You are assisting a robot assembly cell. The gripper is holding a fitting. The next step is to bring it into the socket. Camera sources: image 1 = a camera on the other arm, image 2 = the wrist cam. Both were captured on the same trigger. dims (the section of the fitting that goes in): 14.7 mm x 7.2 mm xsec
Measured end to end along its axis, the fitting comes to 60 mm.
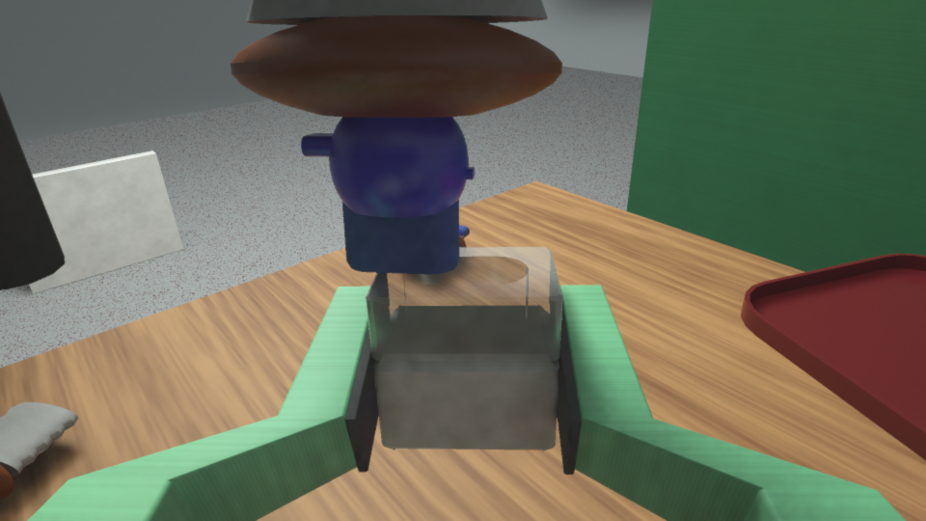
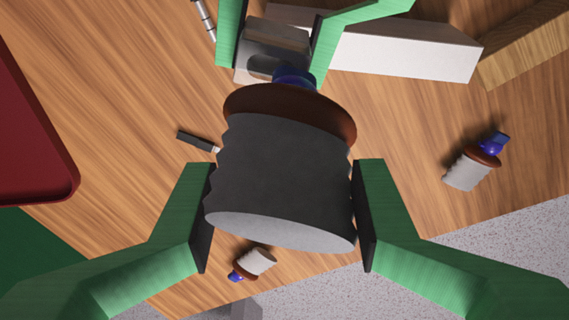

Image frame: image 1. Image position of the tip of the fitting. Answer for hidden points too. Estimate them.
(403, 264)

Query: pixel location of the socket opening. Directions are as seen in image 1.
(465, 269)

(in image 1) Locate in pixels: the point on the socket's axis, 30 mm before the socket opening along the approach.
(458, 15)

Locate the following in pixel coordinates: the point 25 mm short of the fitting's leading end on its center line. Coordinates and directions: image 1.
(395, 60)

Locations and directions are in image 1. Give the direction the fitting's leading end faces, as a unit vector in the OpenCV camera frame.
[0.00, 0.95, 0.31]

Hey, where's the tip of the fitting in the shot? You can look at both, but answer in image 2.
(294, 77)

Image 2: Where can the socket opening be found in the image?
(271, 69)

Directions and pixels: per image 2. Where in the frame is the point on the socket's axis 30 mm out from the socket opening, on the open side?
(265, 120)

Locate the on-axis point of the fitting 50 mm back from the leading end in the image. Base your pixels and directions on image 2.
(285, 197)

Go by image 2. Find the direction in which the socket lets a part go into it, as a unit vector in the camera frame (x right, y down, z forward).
[0.02, -0.64, 0.77]

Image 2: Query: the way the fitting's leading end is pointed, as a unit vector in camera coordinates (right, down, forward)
[0.07, -0.71, 0.70]

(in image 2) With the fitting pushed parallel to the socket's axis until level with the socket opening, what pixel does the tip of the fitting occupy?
(294, 76)

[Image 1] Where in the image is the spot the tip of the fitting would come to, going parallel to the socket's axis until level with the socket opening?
(403, 268)

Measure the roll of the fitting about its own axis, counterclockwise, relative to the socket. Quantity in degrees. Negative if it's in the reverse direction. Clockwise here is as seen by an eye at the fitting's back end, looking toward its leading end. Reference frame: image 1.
-3

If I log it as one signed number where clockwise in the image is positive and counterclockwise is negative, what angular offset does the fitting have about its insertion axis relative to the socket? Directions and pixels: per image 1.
3°

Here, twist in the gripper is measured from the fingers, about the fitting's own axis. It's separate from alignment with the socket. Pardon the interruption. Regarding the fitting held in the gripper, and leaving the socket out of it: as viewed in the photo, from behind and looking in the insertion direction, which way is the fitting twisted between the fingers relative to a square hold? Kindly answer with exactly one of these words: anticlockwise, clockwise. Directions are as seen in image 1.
clockwise

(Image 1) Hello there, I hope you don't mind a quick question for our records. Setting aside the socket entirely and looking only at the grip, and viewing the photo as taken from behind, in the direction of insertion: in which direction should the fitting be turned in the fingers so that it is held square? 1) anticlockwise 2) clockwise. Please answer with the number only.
1

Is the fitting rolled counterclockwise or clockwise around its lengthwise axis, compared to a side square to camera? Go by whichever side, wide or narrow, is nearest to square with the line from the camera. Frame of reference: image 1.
clockwise

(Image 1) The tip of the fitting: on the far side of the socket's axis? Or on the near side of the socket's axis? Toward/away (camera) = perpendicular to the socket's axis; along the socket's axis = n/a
far side

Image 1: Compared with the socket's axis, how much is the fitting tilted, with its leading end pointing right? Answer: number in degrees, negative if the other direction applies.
-2

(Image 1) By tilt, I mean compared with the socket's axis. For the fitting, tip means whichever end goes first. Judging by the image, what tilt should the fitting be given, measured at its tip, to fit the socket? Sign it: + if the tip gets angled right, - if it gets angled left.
2°

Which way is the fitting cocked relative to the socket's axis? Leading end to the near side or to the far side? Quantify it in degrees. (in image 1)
near side, 6°

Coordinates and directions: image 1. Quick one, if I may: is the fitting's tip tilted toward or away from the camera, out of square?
Toward

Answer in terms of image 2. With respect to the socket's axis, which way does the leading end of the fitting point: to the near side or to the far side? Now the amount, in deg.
near side, 6°

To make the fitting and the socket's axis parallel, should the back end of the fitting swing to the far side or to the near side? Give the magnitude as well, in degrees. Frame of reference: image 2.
near side, 6°

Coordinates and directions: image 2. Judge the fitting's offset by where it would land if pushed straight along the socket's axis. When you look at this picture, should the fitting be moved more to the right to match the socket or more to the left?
left

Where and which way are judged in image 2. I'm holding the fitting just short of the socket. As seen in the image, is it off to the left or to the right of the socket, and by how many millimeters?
To the right, 7.9 mm
